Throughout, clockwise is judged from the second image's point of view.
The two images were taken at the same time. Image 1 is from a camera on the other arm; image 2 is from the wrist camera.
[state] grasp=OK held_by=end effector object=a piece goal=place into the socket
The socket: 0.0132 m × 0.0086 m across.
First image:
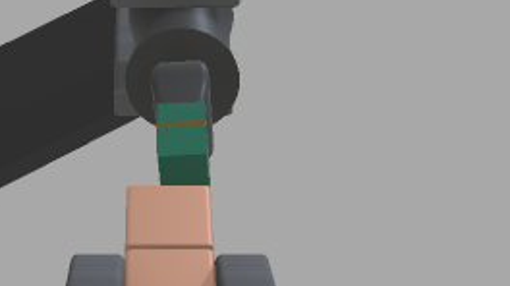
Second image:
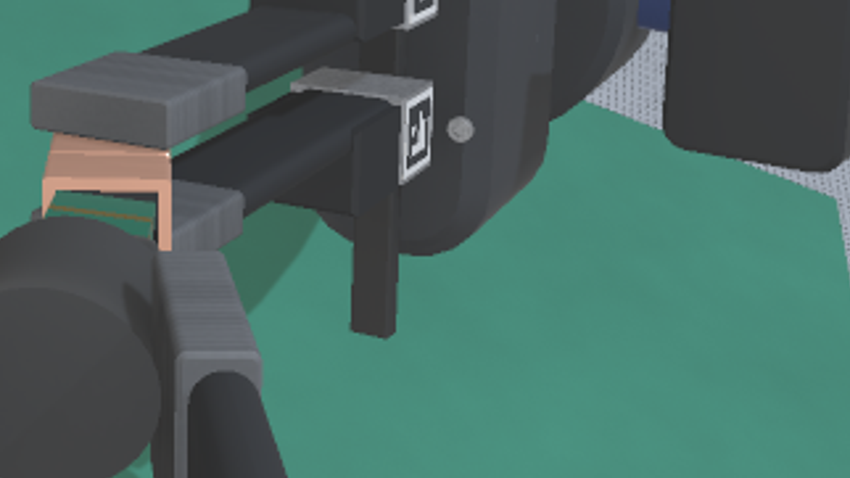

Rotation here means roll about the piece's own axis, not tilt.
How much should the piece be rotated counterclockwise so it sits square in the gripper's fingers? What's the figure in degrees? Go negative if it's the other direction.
5
